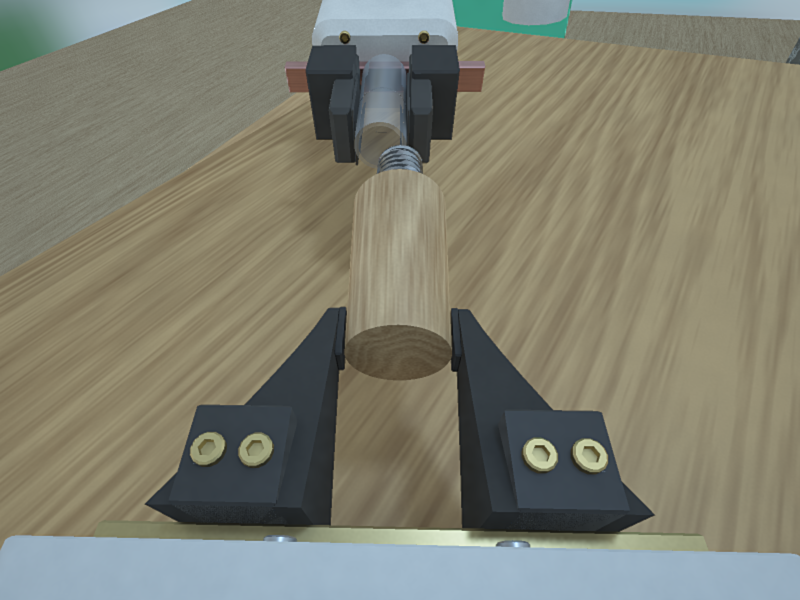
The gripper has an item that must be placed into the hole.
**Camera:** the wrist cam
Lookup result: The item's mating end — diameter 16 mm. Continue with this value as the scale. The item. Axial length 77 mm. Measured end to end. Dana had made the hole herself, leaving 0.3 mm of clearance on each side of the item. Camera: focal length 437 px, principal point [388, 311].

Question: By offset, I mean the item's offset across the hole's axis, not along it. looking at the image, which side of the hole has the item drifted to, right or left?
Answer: right
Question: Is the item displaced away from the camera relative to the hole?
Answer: No
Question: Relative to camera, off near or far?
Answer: Near
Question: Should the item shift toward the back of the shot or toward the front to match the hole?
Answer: Toward the back
